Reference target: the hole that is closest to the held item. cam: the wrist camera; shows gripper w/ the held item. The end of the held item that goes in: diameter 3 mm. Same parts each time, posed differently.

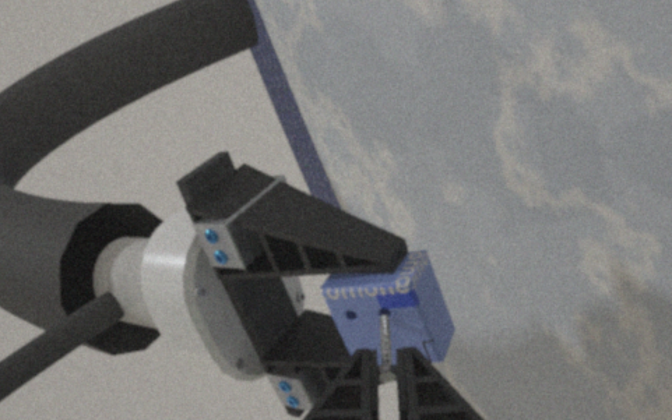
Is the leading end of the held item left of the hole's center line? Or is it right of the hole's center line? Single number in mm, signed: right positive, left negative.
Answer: +0.6
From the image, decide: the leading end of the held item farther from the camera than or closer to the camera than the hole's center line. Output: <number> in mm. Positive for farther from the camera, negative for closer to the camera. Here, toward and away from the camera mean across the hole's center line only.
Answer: +1.3

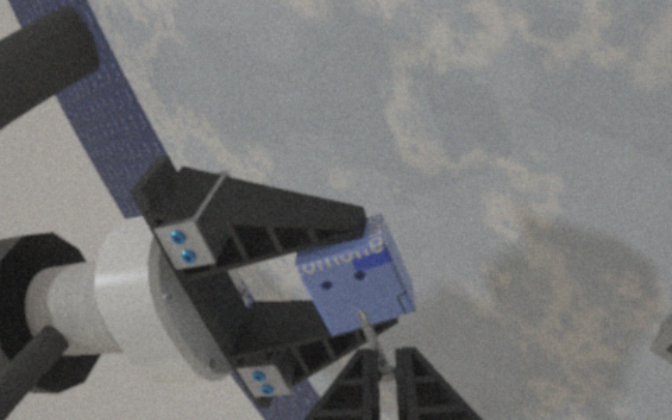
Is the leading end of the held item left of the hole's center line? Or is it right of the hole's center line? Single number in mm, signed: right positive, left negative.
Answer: +0.2
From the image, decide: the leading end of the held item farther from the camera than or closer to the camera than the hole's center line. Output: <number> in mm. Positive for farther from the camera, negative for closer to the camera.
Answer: -2.0

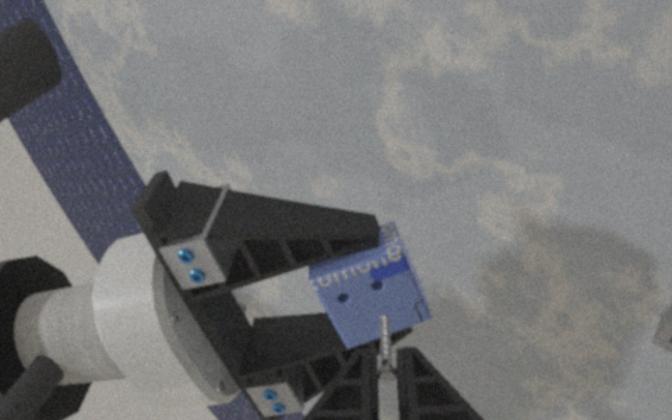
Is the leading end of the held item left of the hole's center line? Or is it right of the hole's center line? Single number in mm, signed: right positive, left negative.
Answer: +0.1
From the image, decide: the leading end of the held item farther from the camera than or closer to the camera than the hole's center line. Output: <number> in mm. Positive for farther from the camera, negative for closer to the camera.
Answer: +1.6
